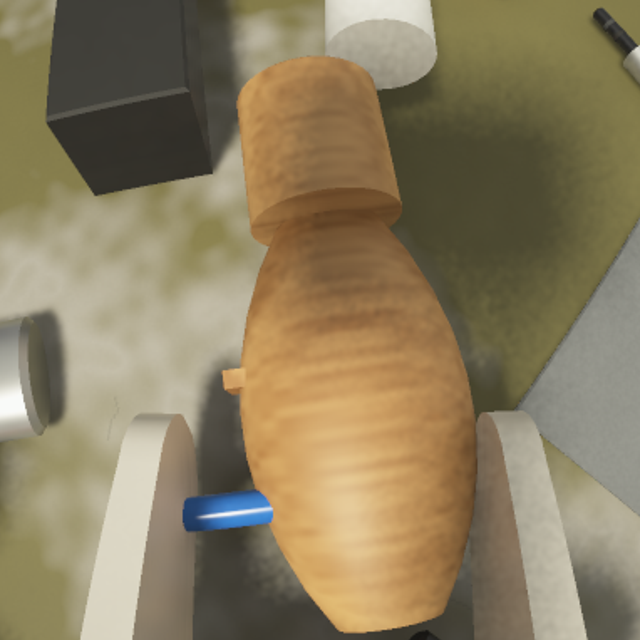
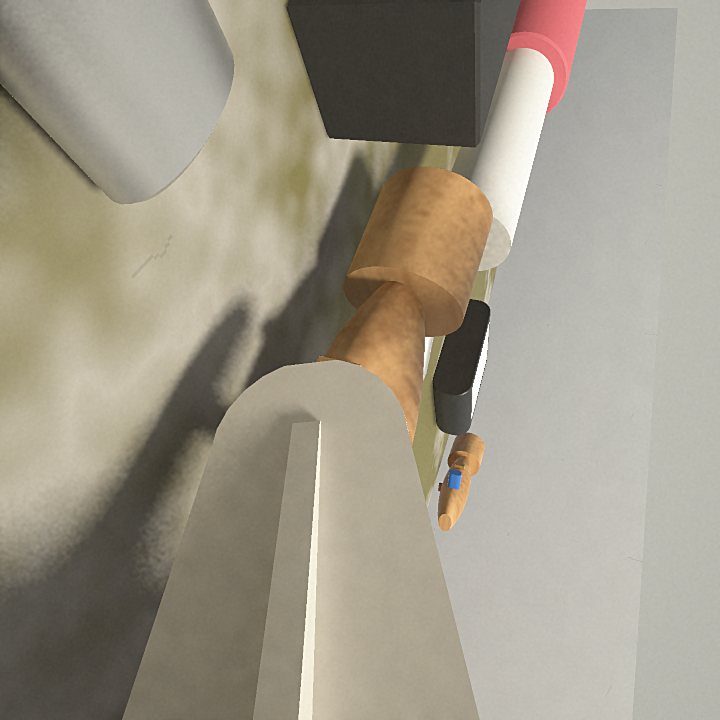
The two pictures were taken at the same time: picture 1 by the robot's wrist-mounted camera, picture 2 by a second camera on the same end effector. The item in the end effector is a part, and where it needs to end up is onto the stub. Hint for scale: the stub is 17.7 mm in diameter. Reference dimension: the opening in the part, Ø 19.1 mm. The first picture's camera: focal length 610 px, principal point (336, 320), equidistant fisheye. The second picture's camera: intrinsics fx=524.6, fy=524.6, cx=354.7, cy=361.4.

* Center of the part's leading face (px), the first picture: (306, 97)
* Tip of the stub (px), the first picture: (381, 56)
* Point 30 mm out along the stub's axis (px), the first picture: (389, 227)
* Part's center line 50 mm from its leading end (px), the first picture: (357, 410)
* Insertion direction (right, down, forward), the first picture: [-0.01, -0.96, 0.27]
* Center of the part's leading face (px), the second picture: (435, 209)
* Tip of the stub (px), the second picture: (468, 241)
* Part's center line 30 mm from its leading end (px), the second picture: (389, 341)
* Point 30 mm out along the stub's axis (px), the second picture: (433, 353)
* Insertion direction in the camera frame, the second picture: [0.33, -0.81, 0.49]
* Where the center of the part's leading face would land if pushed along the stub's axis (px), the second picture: (441, 194)
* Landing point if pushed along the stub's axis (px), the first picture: (306, 76)
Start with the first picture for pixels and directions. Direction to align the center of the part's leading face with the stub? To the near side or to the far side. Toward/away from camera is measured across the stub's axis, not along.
Near side
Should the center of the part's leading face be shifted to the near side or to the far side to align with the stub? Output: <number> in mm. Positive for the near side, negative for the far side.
5.0
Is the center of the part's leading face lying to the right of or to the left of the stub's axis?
Left
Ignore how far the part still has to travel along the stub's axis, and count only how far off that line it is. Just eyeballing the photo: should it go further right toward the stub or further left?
It should go further right.
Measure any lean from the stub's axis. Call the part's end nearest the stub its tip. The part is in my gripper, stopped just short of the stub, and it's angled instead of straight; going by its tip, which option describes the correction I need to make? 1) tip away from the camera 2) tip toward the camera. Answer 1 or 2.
1
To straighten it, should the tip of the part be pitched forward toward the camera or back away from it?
The tip should be pitched back away from the camera.
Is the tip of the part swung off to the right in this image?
No.
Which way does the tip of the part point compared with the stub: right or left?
Left
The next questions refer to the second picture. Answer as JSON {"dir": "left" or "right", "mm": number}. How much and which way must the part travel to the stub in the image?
{"dir": "right", "mm": 8.5}
